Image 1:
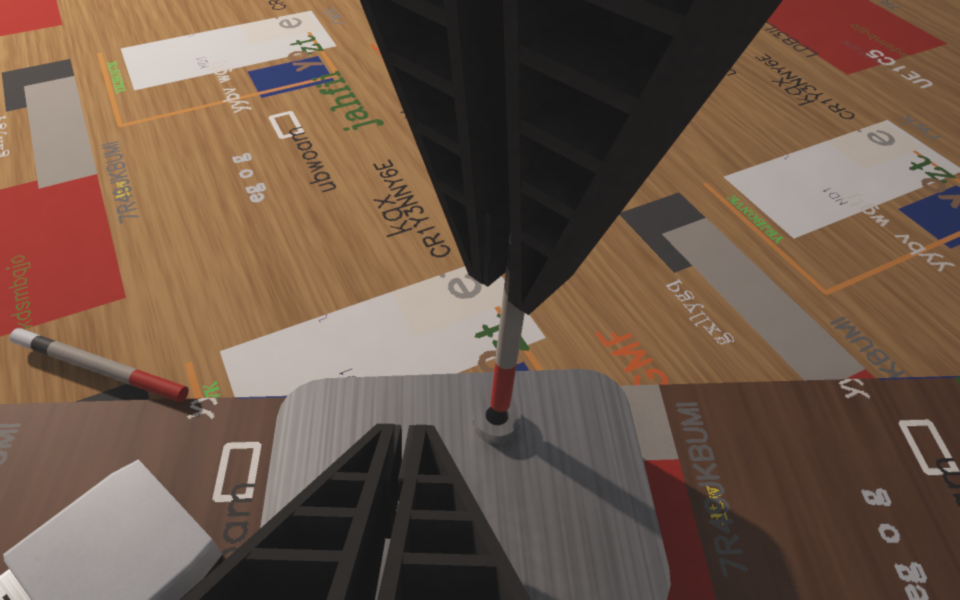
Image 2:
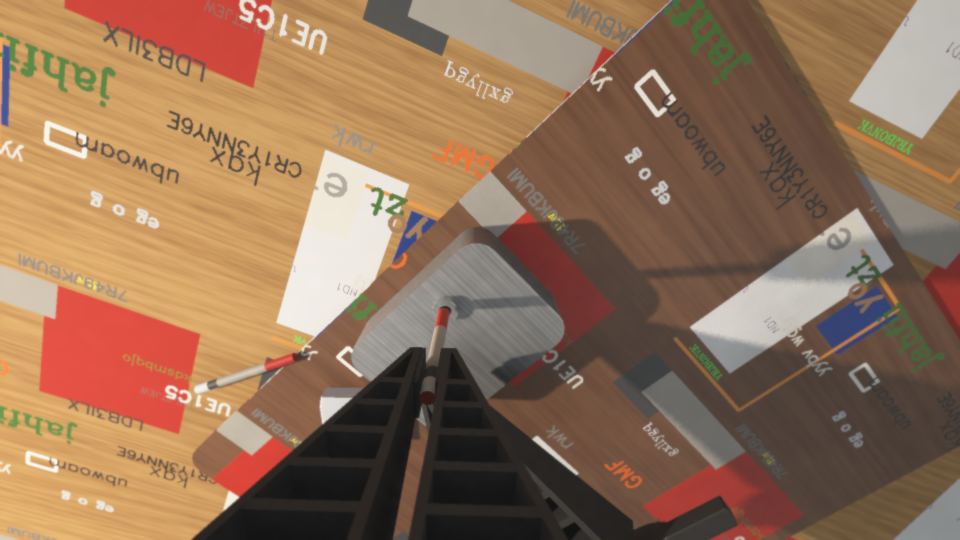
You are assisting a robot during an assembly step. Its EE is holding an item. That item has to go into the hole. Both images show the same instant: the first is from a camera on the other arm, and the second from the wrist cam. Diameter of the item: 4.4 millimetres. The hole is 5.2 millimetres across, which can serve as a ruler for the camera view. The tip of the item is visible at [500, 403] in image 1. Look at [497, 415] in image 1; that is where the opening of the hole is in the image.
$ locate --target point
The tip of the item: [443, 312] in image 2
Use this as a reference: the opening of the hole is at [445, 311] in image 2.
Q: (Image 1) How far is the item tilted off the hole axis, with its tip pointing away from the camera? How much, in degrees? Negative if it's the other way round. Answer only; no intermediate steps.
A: -1.4
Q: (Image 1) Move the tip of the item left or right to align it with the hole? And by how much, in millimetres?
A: 0 mm
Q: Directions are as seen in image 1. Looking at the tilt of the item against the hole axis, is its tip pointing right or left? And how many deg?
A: 1.5 degrees left
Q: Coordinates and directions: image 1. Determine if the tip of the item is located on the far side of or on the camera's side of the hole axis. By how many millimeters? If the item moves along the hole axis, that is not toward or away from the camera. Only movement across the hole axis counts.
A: 1 mm to the far side
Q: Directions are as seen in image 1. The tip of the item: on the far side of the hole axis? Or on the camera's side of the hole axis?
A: Far side
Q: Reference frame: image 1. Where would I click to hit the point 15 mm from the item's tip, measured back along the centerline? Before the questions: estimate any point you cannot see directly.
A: [506, 361]
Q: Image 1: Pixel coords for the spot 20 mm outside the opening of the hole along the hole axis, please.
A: [501, 361]
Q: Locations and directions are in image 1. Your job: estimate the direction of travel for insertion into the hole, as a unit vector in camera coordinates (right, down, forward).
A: [-0.03, 0.66, 0.75]
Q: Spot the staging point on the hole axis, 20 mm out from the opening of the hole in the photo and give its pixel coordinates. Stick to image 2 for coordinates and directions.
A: [440, 336]
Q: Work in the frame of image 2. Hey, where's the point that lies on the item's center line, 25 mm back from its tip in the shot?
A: [437, 343]
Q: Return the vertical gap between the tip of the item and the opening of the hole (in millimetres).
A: 3
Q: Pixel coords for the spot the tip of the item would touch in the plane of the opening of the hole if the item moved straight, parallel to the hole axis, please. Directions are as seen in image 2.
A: [444, 309]
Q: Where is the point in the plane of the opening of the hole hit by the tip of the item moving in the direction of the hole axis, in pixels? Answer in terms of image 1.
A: [499, 411]
